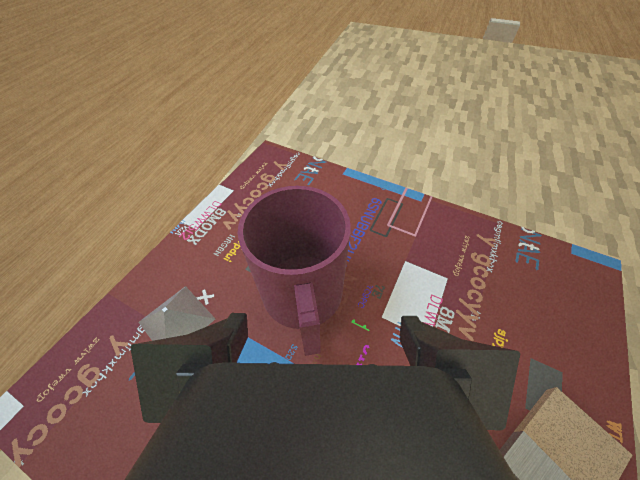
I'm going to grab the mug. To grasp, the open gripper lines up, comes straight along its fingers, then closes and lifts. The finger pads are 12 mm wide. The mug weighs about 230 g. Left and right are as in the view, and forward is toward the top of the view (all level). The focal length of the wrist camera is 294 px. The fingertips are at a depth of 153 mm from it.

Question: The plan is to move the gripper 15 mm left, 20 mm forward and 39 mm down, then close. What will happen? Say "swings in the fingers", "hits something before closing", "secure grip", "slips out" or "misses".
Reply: secure grip
